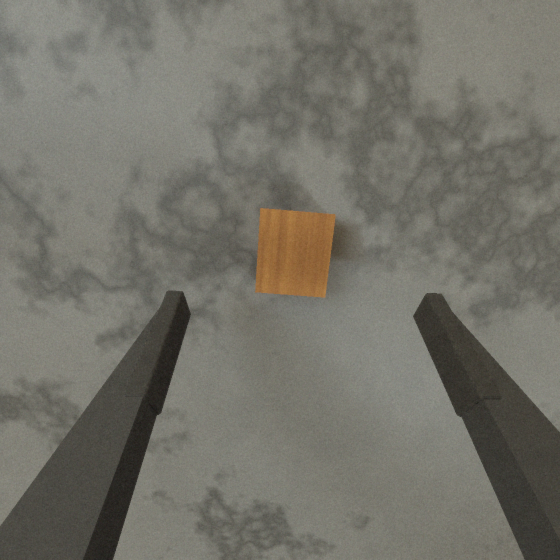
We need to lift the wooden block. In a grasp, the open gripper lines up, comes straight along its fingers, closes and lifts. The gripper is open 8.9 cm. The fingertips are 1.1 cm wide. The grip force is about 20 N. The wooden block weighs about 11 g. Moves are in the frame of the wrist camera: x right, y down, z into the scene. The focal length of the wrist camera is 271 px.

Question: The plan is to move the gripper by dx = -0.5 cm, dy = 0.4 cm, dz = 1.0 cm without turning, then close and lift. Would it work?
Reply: No
